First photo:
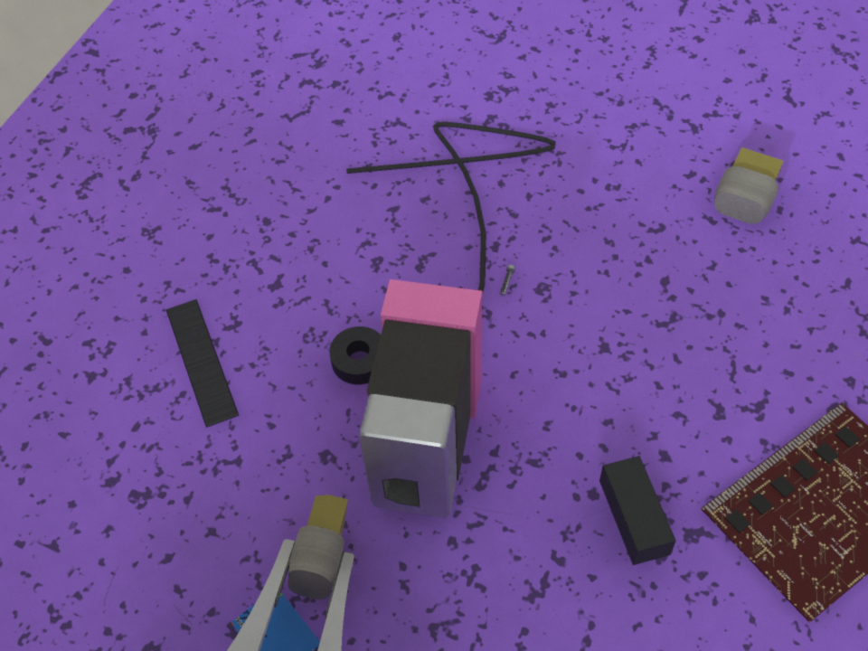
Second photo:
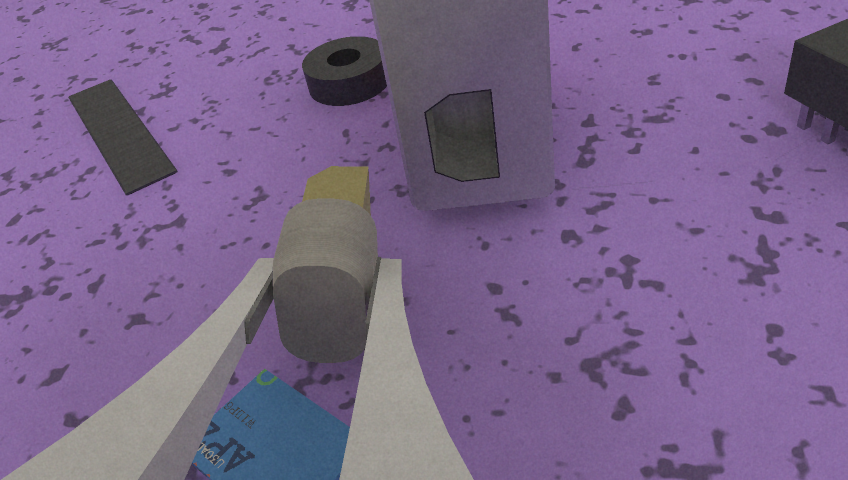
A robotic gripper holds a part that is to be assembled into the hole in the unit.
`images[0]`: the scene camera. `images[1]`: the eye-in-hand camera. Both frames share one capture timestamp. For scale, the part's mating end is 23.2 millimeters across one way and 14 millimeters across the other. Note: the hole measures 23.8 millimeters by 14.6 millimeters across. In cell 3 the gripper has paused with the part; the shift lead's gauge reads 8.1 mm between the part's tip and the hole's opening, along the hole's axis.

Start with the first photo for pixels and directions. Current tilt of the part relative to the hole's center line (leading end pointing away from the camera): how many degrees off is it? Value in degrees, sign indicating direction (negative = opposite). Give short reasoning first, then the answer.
If it were straight, the part would be seen about 67° from end-on
It's seen about 63° from end-on
Its rear end leans 67 - 63 = 4° toward the camera, so its leading end points away from the camera
Answer: 4
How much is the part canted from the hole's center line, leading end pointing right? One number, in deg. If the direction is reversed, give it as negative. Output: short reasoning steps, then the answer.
Leading end at (330, 507)
30 mm back along its center line: (312, 570)
If it were straight, that would be at (313, 572)
The difference has a component of 1.4 px left
At about 2.4 px/mm, that's 1.4 / 2.4 = 0.6 mm
Its rear end leans asin(0.6 / 30) = 1° that way, so its leading end points right
Answer: 1
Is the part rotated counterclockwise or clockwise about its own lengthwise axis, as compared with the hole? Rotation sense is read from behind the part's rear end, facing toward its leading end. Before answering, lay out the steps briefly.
Across its leading end, its midline runs from (315, 503) to (346, 511)
Matched to the hole, that would run from (315, 505) to (346, 510)
So it's rolled about 9° clockwise
Answer: Clockwise
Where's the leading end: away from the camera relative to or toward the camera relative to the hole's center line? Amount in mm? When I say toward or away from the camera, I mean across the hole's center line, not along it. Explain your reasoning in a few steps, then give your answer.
The first photo: leading end at (330, 507), hole at (401, 491)
The second photo: leading end at (340, 207), hole at (462, 139)
Let g be the gap along the axis, d the offset away from the first photo's camera, and s the offset to the right in the first photo
s ≈ -27.8 mm
In the first photo it looks 13.1 mm out along the axis: 0.91 g + 0.42 d + 0.01 s = 13.1
In the second photo it looks 13.8 mm out along the axis: 0.57 g + 0.81 d + 0.1 s = 13.8
Solving: g = 7.8 mm, d = 15.0 mm
Answer: Away, 15.0 mm
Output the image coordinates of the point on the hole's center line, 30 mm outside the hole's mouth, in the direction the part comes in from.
(386, 557)
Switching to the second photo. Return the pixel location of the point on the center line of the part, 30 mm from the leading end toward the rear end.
(325, 294)
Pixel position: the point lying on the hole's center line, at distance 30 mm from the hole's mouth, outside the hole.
(467, 225)
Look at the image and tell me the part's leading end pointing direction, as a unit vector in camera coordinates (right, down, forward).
[0.02, -0.63, 0.78]
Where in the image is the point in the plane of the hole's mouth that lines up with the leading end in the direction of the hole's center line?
(343, 185)
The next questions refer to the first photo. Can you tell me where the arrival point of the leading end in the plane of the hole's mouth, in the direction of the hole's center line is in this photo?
(335, 490)
